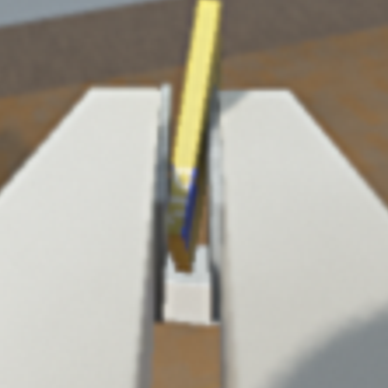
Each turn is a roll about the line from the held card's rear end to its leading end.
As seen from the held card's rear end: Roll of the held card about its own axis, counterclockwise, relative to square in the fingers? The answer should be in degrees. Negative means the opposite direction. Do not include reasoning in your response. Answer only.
-8
